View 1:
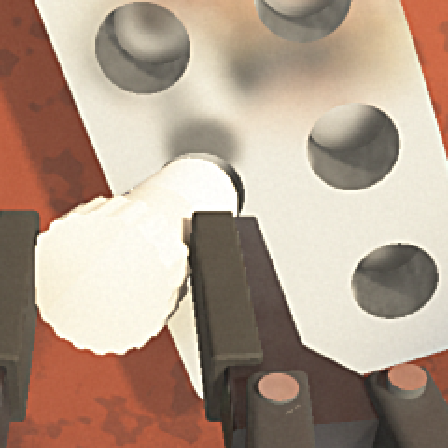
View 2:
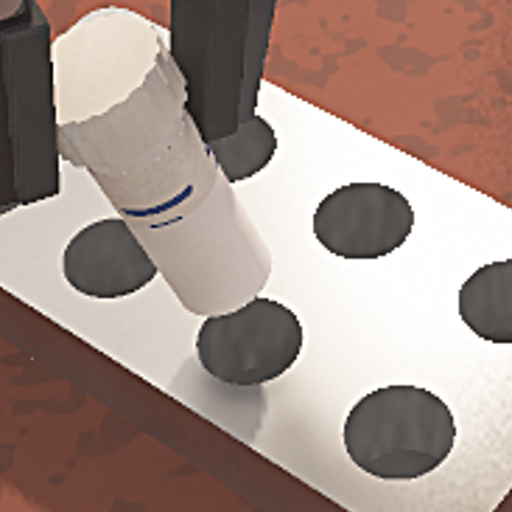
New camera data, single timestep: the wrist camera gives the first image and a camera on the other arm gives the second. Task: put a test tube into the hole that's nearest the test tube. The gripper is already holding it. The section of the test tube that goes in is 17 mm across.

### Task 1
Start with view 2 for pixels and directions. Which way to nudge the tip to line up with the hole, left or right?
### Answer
Right
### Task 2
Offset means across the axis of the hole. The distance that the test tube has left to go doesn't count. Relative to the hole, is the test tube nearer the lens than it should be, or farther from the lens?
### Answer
Farther
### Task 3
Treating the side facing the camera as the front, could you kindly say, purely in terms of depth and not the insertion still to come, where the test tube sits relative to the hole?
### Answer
Behind it
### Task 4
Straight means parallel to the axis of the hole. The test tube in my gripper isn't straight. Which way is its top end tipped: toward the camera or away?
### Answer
Away from the camera.
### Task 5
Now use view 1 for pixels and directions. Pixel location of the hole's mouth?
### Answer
[198, 195]
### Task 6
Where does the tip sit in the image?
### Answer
[194, 201]
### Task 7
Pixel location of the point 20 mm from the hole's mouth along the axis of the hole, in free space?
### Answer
[189, 241]
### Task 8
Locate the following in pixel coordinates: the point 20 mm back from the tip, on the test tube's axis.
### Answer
[160, 230]
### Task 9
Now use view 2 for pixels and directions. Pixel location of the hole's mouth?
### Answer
[249, 340]
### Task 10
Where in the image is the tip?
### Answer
[227, 278]
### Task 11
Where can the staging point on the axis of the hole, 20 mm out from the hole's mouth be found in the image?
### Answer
[232, 266]
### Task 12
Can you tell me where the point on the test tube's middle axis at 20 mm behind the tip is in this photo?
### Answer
[175, 198]
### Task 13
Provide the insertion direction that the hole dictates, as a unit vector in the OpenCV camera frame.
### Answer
[0.06, 0.51, 0.86]
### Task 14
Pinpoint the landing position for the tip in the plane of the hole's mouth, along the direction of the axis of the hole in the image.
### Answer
[237, 323]
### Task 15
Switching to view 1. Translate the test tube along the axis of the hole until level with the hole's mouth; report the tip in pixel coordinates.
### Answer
[199, 175]
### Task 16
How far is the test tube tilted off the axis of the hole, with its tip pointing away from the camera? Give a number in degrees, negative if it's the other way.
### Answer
8
